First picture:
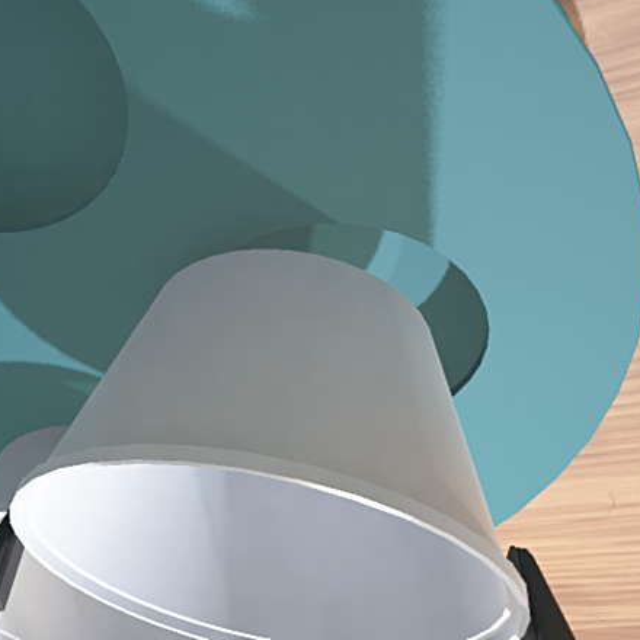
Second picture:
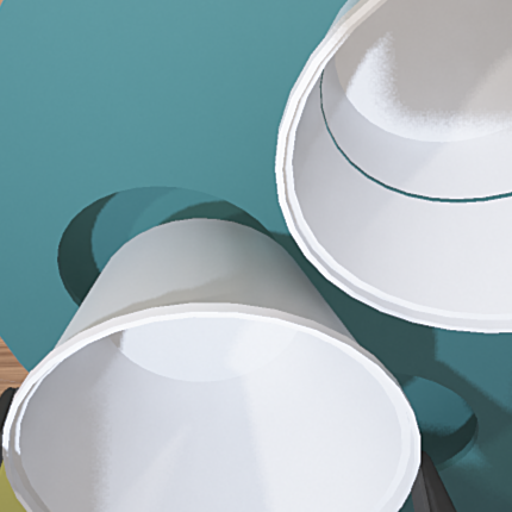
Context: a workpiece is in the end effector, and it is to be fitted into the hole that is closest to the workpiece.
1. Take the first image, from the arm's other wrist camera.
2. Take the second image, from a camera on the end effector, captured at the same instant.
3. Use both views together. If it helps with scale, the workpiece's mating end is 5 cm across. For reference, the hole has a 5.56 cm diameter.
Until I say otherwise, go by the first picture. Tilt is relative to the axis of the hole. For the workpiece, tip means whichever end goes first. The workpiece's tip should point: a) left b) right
a

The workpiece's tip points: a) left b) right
b

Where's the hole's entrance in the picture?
(332, 339)

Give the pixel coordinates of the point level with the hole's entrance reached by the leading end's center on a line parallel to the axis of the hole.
(289, 322)

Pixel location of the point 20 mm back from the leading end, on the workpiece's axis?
(273, 442)

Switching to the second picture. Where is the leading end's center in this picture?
(200, 306)

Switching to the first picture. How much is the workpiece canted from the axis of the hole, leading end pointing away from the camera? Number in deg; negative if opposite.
-8

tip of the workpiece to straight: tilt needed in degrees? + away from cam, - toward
+8°

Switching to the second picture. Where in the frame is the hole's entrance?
(170, 276)

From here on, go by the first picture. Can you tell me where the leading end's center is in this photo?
(288, 340)

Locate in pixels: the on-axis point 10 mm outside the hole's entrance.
(332, 381)

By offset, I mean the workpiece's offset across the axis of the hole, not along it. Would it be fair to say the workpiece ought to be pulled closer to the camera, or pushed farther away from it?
pushed

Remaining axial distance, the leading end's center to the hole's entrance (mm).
4 mm

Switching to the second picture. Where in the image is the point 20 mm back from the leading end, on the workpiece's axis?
(203, 372)

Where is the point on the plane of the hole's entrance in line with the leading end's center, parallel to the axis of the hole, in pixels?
(202, 292)

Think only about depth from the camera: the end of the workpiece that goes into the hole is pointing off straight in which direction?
Away from the camera

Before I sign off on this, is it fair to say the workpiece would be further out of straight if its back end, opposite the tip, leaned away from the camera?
No
